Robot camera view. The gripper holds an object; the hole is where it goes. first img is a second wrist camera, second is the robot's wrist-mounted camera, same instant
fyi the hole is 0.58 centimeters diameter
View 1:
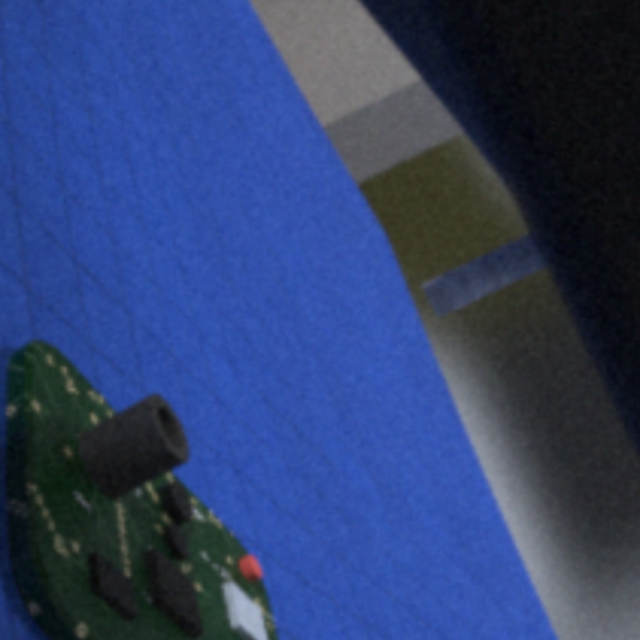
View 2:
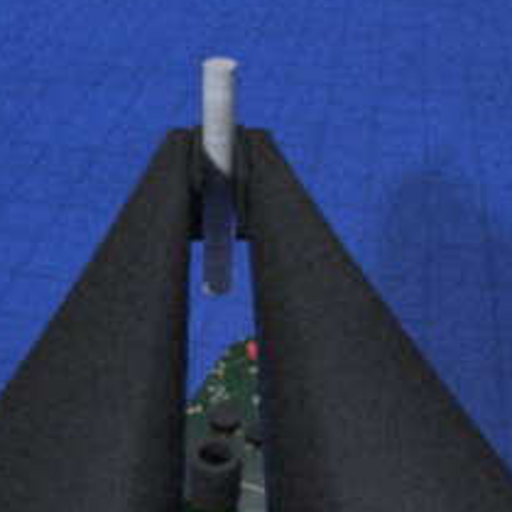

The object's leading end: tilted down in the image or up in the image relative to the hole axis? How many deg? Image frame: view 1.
0°

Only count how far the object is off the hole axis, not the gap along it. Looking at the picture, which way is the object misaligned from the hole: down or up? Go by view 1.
Down

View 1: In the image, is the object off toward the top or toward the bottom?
Bottom

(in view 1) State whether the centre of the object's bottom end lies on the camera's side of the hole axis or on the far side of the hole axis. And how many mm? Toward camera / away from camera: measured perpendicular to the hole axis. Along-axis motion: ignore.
1.6 mm to the far side

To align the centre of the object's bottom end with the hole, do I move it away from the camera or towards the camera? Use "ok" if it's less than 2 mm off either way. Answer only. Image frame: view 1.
ok
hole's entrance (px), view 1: (170, 427)
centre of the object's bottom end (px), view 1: (430, 301)
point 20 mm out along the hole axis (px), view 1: (313, 352)
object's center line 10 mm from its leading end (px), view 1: (507, 264)
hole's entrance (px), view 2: (215, 453)
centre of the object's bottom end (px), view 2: (217, 287)
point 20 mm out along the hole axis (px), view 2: (216, 368)
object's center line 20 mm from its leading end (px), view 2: (218, 173)
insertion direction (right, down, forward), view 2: [0.00, 0.94, 0.35]
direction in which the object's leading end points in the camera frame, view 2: [0.00, 0.94, 0.35]
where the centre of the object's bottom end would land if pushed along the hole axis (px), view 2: (215, 446)
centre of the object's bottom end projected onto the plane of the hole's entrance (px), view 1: (176, 431)
